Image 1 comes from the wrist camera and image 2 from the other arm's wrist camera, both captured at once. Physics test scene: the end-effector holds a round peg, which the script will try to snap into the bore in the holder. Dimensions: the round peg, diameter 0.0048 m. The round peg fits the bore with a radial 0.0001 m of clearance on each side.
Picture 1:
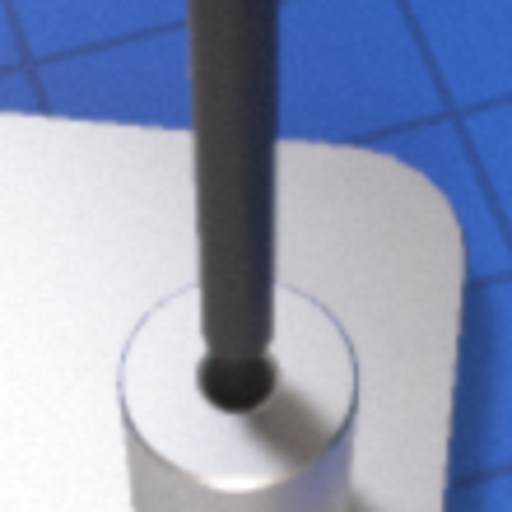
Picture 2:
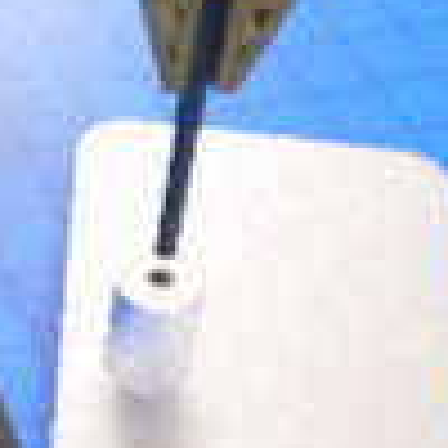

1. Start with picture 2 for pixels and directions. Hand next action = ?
It's lined up and straight, so slide it straight in.
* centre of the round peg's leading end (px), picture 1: (237, 331)
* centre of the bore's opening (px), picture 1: (238, 376)
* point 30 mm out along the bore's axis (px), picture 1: (235, 111)
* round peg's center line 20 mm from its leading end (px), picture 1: (235, 153)
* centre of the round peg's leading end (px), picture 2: (165, 252)
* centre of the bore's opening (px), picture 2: (160, 277)
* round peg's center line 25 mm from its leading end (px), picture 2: (184, 143)
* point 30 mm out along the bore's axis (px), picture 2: (183, 149)
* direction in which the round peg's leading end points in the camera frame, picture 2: [-0.04, 0.72, 0.69]
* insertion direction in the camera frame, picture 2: [-0.03, 0.72, 0.69]
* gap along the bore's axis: 6.1 mm
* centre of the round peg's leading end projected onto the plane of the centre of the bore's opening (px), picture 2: (160, 277)
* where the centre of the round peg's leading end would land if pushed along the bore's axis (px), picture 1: (238, 377)
